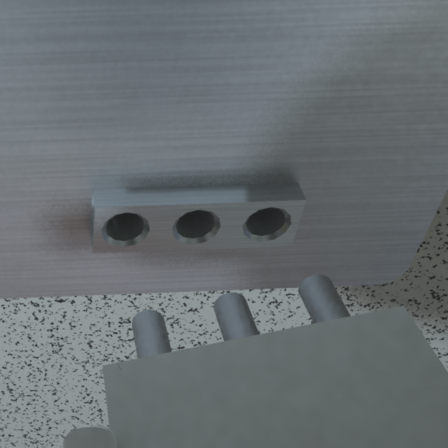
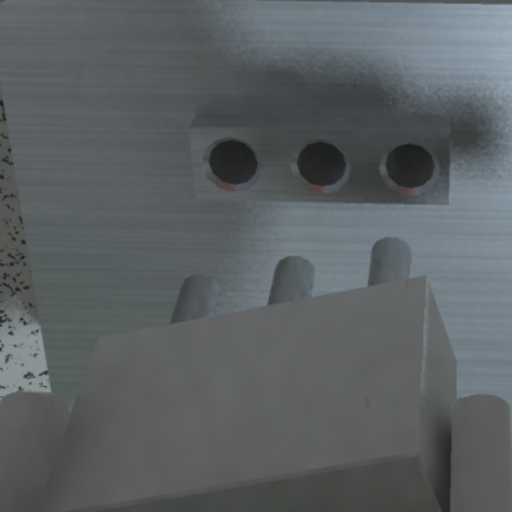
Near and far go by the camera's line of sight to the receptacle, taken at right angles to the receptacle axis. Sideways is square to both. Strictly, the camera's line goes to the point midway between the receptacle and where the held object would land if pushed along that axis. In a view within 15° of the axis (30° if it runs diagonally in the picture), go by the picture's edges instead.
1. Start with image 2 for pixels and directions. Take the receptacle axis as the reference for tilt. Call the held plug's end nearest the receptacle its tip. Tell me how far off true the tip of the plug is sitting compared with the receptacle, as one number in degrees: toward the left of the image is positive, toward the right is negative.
5°

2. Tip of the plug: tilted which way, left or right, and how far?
5° to the left

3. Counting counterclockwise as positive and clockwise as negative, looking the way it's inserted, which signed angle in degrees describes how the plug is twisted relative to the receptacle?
14°

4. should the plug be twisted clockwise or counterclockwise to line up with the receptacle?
clockwise

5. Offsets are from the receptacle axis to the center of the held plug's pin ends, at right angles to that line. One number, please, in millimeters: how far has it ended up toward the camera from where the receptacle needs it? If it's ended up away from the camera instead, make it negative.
-4 mm

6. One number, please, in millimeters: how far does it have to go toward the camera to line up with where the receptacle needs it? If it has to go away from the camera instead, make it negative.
+4 mm

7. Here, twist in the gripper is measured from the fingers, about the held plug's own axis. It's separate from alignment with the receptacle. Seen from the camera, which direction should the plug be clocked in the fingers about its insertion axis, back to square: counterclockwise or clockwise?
clockwise

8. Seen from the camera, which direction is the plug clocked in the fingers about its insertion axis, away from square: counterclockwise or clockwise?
counterclockwise

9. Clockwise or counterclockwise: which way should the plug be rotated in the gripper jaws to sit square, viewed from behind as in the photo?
Clockwise

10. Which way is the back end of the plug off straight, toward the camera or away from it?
Away from the camera, by 9°.
